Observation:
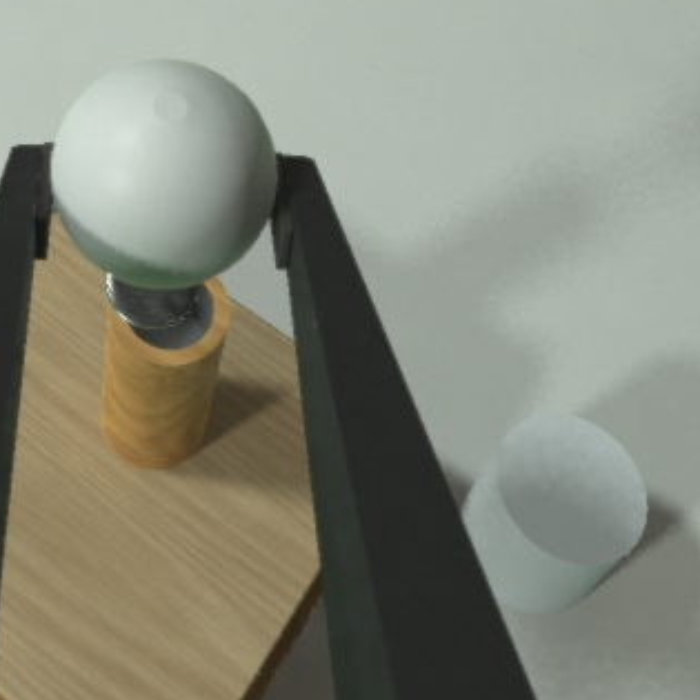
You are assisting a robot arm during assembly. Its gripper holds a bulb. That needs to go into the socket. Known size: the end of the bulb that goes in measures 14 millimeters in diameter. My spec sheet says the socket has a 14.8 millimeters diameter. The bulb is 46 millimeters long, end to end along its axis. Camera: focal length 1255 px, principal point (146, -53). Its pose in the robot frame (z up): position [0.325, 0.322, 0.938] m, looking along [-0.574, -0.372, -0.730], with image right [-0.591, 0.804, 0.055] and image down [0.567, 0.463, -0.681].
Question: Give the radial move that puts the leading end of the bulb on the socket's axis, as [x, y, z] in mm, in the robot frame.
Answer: [-8.6, -1.2, 0.0]
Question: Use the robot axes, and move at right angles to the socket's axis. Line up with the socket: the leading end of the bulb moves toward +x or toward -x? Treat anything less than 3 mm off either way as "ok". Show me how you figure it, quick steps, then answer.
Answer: Move to the right ≈ 3.1 mm, along [-0.48, 0.88, 0.00]
Move away from the viewer ≈ 8.1 mm, along [-0.88, -0.48, 0.00]
x: 3.1 × -0.48 + 8.1 × -0.88 = -8.6 mm
So: -x
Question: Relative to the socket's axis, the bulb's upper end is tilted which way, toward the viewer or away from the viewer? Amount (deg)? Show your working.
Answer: If it were straight, the bulb would be seen about 28° from end-on
It's seen about 27° from end-on
Its upper end leans 28 - 27 = 1° toward the viewer, so its lower end points away from the viewer
So: Toward, 1°
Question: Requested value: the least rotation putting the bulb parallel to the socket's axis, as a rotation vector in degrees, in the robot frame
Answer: [0, -1, 0]
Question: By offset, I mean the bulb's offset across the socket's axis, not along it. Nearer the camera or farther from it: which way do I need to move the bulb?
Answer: Farther from it.
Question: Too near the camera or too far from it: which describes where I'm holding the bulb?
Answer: Too near the camera.
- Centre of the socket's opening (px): (169, 307)
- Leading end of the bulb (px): (151, 287)
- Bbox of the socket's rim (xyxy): [124, 266, 214, 350]
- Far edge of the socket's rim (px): (174, 266)
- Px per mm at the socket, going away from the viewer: 5.6
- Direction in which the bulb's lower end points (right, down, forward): [-0.05, 0.67, 0.74]
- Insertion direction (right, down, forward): [-0.06, 0.68, 0.73]
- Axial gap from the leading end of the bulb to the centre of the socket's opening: 20.9 mm
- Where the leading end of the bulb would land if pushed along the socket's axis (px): (144, 351)
